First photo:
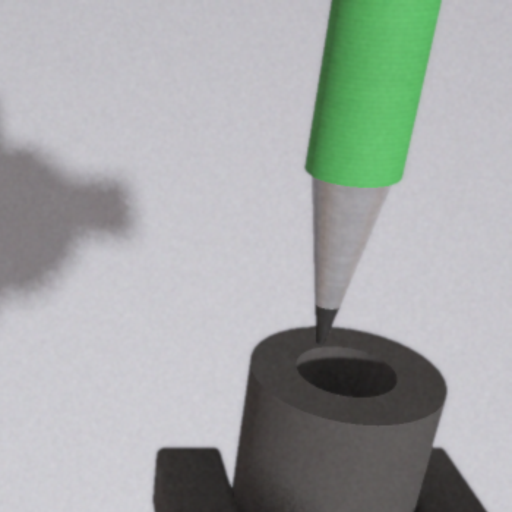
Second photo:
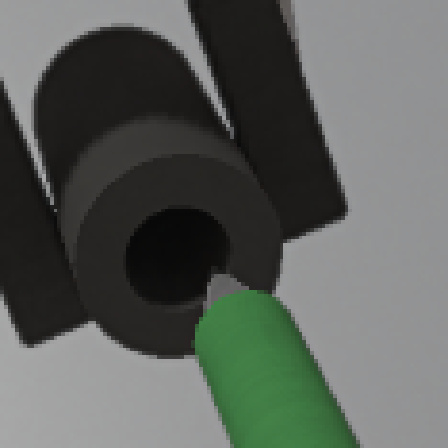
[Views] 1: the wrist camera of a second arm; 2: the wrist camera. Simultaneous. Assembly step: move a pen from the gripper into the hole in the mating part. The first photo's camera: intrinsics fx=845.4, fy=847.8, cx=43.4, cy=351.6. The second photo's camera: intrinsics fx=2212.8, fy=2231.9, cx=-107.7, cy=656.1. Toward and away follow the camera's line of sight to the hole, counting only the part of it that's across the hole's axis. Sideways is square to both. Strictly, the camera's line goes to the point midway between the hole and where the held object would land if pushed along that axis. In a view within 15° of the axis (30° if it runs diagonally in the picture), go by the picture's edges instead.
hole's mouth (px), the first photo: (345, 370)
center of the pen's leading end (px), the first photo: (320, 342)
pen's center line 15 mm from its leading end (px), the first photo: (352, 174)
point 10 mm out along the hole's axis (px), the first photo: (368, 265)
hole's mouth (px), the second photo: (178, 259)
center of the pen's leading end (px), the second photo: (214, 271)
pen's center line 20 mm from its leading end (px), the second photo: (256, 363)
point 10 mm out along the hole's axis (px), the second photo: (195, 301)
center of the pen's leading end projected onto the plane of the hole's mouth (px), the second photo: (210, 263)
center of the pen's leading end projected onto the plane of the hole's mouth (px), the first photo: (316, 362)

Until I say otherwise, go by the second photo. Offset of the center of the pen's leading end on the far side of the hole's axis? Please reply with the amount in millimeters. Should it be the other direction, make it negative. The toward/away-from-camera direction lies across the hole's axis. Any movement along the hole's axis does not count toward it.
1.4

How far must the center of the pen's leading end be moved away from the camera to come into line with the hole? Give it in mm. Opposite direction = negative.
-1.4

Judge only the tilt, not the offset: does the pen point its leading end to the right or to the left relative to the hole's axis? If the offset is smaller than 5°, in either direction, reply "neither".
neither
